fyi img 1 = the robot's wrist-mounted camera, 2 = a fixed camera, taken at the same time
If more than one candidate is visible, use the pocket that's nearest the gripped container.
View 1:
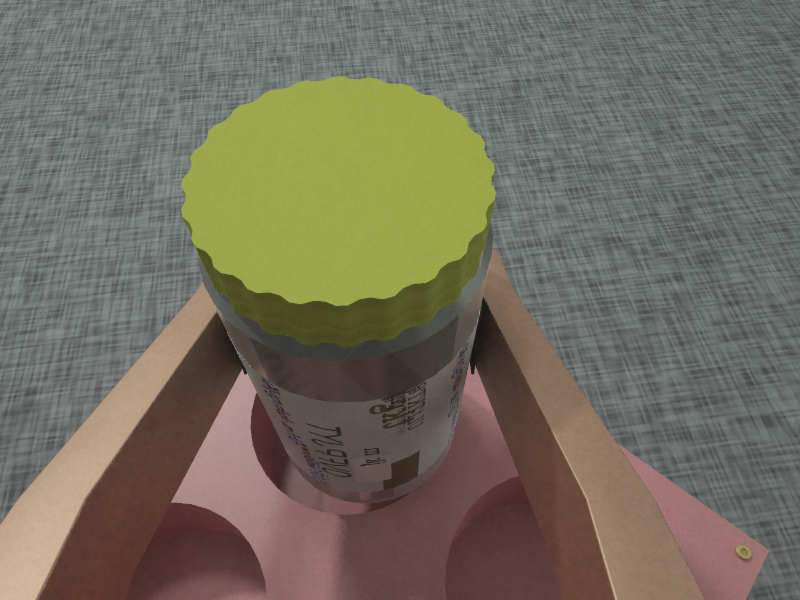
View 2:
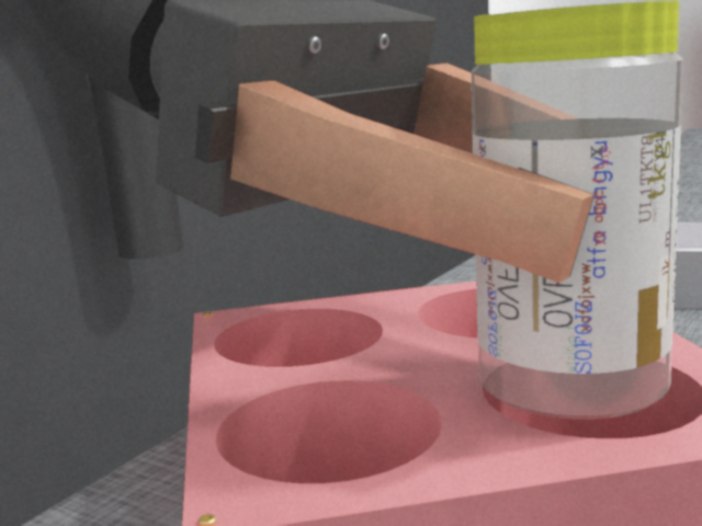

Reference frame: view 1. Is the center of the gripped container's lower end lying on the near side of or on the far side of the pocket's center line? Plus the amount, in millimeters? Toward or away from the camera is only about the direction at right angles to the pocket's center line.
Near side, 4.3 mm
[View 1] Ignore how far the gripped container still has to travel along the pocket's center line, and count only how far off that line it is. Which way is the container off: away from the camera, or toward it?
toward
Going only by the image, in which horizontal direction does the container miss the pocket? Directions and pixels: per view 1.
Rightward
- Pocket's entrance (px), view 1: (350, 412)
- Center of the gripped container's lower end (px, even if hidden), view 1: (368, 416)
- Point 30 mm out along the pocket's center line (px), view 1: (342, 369)
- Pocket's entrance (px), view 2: (590, 389)
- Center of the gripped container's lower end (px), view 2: (571, 381)
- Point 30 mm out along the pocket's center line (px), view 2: (591, 291)
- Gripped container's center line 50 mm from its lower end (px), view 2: (572, 212)
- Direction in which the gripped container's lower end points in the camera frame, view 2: [0.06, 0.97, 0.25]
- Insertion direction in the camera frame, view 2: [0.07, 0.97, 0.25]
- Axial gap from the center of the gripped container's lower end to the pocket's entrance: 3.9 mm
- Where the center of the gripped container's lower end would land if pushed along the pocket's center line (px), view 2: (571, 394)
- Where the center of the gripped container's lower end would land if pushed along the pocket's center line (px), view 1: (369, 421)
